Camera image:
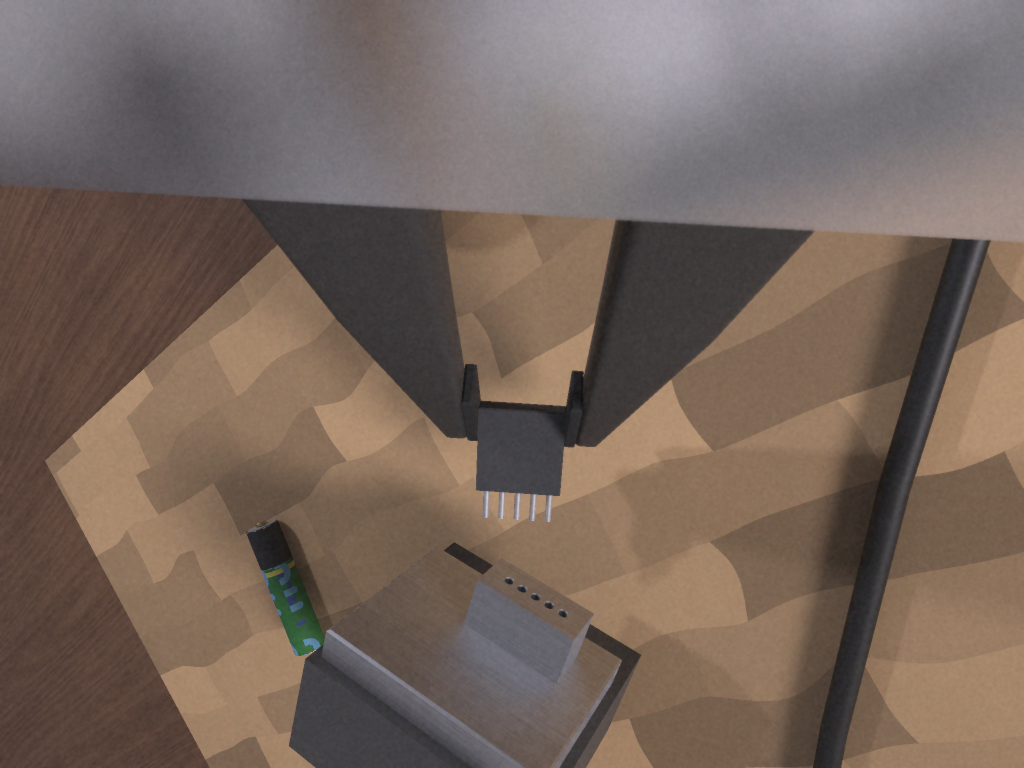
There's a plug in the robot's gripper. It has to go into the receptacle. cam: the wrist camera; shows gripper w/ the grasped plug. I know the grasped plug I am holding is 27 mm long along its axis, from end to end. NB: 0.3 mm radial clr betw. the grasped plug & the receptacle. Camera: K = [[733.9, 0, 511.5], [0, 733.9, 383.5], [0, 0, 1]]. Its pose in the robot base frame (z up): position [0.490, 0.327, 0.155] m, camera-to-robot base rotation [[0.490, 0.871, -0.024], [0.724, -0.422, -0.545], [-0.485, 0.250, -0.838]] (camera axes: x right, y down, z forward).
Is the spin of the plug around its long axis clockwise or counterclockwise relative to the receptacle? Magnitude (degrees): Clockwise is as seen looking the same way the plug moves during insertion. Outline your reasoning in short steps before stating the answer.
Across its tip, its midline runs from [482, 516] to [550, 520]
Matched to the receptacle, that would run from [487, 508] to [546, 528]
So it's rolled about 26° counterclockwise
Answer: Counterclockwise, 26 degrees
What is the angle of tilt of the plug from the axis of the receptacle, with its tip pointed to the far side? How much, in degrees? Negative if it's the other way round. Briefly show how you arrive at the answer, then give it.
If it were straight, the plug would be seen about 56° from end-on
It's seen about 59° from end-on
Its back end leans 59 - 56 = 3° to the far side, so its tip points to the near side
Answer: -3
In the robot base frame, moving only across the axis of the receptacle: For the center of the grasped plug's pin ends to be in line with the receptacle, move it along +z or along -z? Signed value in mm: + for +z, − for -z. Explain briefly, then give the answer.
Move right ≈ 9.6 mm, along [0.74, 0.60, -0.30]
Move to the far side ≈ -7.7 mm, along [-0.23, -0.19, -0.95]
z: 9.6 × -0.3 + -7.7 × -0.95 = 4.4 mm
Answer: +4.4
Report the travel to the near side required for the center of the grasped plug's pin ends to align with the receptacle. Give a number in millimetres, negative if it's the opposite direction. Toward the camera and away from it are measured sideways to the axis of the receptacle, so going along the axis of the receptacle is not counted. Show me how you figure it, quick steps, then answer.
Tip at [516, 518], receptacle at [535, 596]
Gap along the axis ≈ 12.6 mm
Pushed straight in, it lands at [502, 561]
Its miss has a component of 21.7 px to the far side
Scale that way ≈ 2.8 px/mm
Offset = 21.7 / 2.8 = 7.8 mm
Answer: +7.8
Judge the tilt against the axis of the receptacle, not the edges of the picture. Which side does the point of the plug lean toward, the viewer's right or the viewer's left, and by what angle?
The viewer's right, 13°
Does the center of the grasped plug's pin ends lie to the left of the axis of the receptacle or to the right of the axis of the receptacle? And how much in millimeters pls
Left, 9.6 mm
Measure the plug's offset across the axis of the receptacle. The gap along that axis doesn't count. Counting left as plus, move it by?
-9.6 mm
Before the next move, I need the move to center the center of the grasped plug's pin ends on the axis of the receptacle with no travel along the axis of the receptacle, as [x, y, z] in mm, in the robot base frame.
[8.9, 7.2, 4.5]
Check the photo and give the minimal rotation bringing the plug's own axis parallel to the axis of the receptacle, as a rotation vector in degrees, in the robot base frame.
[-1, -1, -13]
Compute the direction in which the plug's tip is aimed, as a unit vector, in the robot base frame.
[0.78, -0.62, -0.03]
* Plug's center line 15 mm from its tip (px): [520, 458]
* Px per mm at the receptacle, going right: 4.5
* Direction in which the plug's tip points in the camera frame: [-0.05, 0.94, 0.35]
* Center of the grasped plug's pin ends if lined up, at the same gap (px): [551, 552]
